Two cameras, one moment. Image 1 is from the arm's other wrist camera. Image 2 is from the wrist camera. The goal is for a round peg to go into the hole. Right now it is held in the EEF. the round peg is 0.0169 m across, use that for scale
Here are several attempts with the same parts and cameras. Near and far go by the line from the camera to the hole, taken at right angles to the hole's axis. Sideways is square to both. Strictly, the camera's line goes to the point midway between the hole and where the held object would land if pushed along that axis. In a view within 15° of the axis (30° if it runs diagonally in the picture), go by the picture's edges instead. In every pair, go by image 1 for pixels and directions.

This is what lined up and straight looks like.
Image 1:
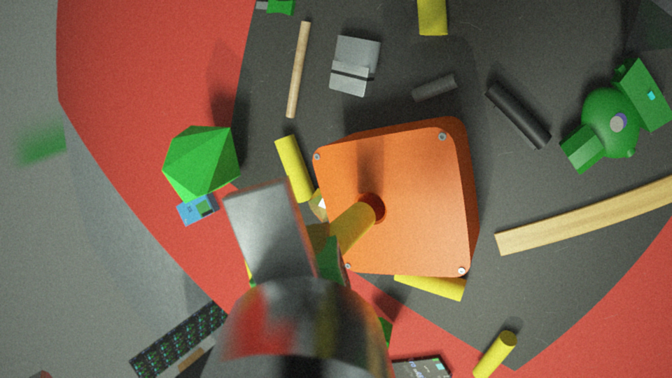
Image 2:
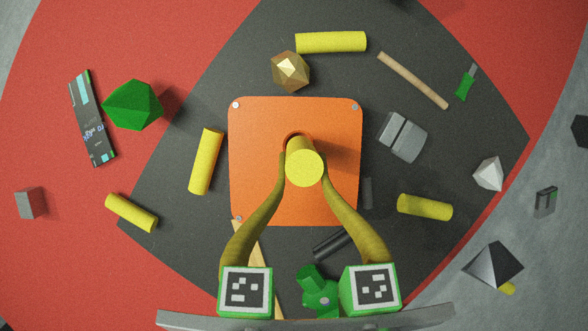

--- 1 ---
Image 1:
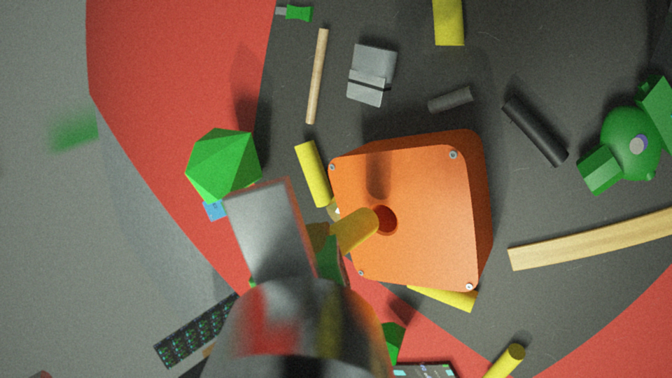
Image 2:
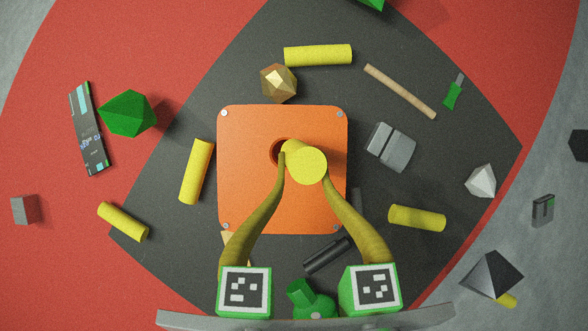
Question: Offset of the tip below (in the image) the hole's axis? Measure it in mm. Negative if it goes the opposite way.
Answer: -6
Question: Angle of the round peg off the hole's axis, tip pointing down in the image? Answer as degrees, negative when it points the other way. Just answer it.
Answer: +2.8
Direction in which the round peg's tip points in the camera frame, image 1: [0.58, -0.26, 0.77]

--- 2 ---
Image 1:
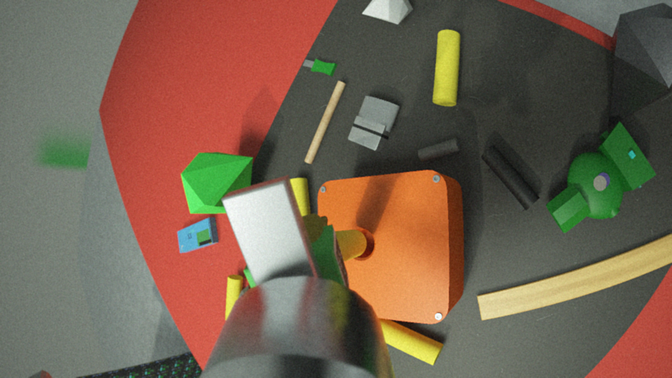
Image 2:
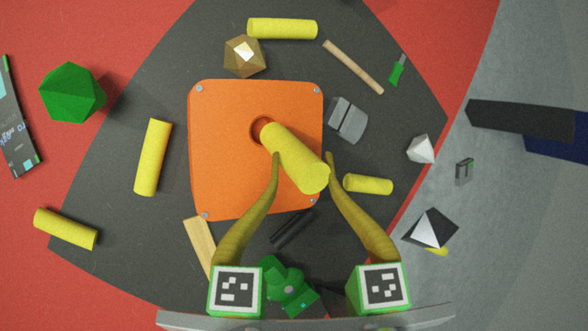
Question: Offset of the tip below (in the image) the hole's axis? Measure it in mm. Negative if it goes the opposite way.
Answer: -1
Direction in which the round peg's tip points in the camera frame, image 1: [0.33, 0.10, 0.94]

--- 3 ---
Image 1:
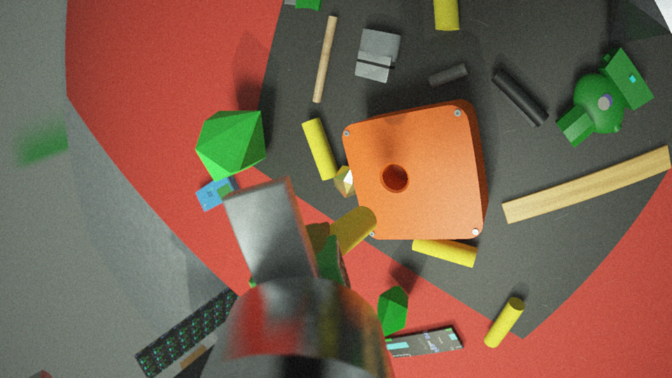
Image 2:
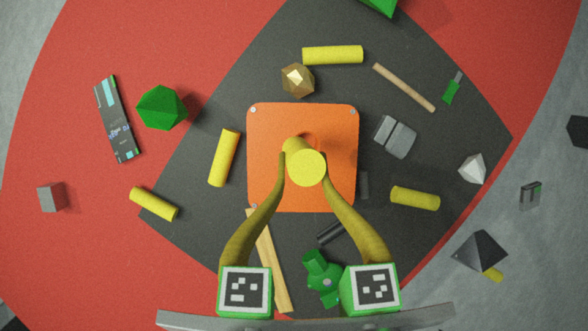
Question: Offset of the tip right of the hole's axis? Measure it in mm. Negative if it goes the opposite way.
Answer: 0
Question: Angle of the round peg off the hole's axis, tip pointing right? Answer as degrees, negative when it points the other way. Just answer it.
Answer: +1.7
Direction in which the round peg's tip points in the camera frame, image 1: [0.54, -0.28, 0.80]

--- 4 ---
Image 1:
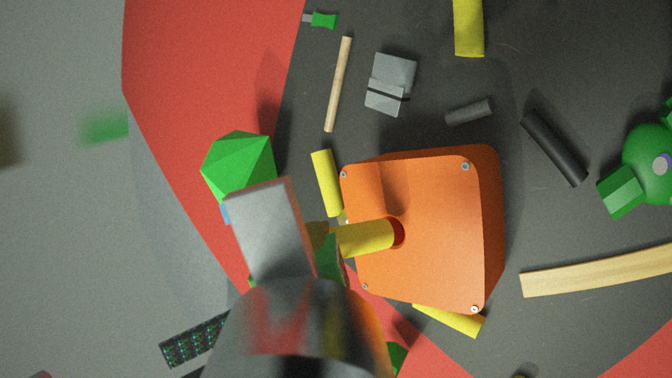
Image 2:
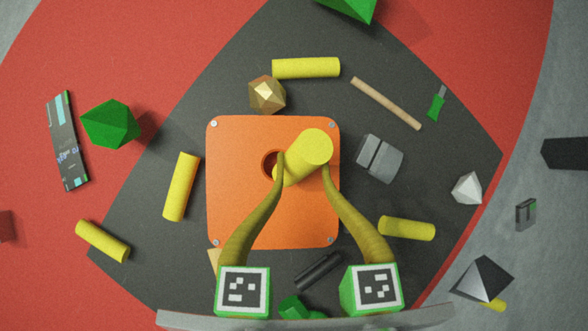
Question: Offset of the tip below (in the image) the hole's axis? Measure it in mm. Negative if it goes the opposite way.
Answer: -1
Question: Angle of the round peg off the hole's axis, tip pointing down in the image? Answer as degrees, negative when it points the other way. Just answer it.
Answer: +15.8
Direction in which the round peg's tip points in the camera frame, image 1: [0.87, -0.10, 0.48]
